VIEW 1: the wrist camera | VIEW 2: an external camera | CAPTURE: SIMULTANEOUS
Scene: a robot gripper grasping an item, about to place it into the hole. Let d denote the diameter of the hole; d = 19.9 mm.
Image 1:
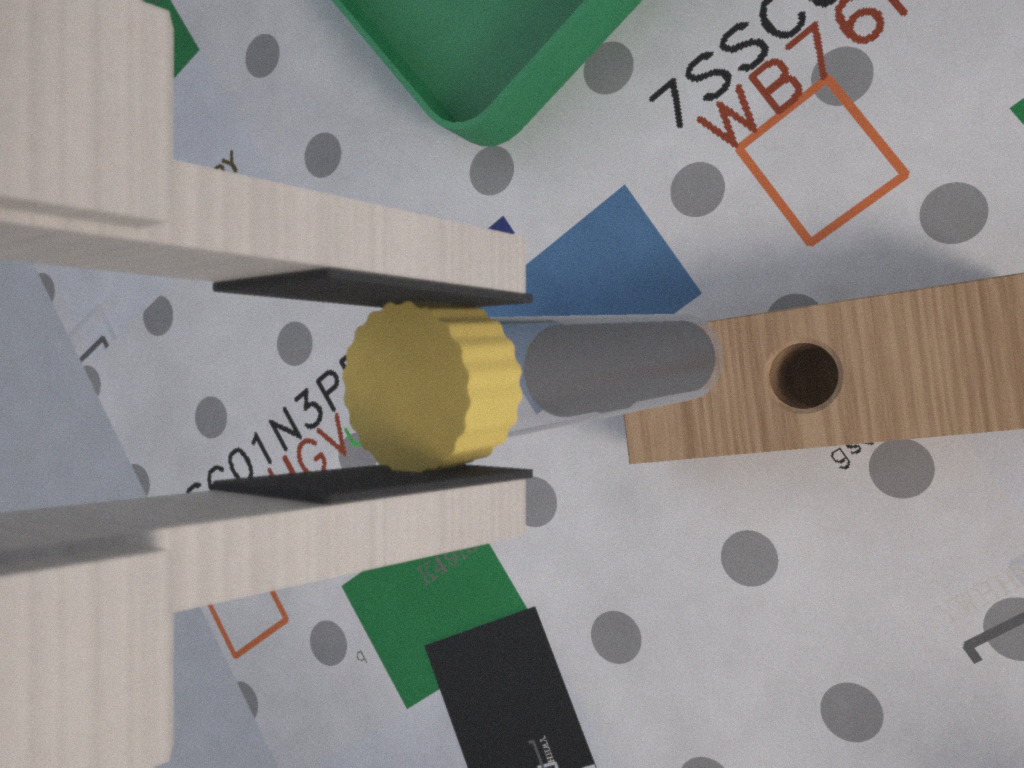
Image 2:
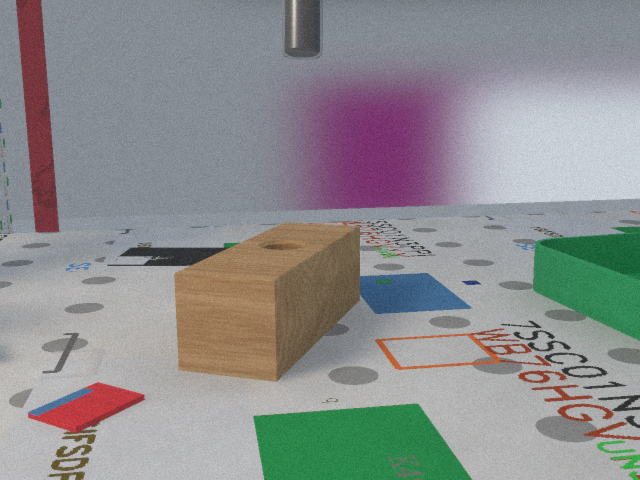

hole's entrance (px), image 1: (802, 375)
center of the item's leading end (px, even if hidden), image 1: (683, 357)
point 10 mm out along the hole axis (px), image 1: (798, 375)
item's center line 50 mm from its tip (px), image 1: (557, 371)
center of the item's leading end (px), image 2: (302, 55)
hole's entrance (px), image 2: (283, 244)
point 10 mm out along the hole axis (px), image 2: (283, 223)
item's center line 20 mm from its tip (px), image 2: (302, 11)
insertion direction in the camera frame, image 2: [0.01, 0.98, 0.19]
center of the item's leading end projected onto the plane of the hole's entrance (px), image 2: (304, 239)
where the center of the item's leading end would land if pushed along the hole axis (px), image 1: (750, 365)
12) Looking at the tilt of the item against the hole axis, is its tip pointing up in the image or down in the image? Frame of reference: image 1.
up
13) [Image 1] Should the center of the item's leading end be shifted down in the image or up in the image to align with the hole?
down
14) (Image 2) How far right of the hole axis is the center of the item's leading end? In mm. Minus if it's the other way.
9.9
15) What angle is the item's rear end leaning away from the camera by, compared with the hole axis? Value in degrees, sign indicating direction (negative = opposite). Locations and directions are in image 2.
12
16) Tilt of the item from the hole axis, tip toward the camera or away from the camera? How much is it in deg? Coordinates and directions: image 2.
toward, 12°
